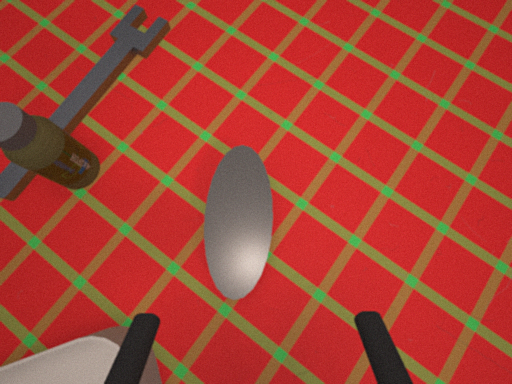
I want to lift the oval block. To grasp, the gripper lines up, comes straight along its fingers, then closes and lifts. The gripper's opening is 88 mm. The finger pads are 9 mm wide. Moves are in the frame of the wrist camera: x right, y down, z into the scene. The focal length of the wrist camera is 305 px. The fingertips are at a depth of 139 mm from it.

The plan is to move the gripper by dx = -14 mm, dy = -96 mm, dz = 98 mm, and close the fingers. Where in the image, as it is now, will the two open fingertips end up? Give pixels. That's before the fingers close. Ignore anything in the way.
(182, 143) and (295, 142)

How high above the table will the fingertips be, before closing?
40 mm

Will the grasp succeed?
No

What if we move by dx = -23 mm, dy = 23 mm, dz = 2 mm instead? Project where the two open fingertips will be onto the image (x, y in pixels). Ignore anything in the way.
(113, 367) and (303, 365)

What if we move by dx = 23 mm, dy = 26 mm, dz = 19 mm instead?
(216, 354) and (385, 352)

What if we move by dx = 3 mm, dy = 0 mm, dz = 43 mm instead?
(187, 289) and (334, 288)

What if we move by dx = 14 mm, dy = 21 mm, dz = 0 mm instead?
(192, 364) and (384, 362)

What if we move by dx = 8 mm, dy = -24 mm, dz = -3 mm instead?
(177, 268) and (373, 266)

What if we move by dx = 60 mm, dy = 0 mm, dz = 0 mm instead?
(293, 318) and (485, 317)
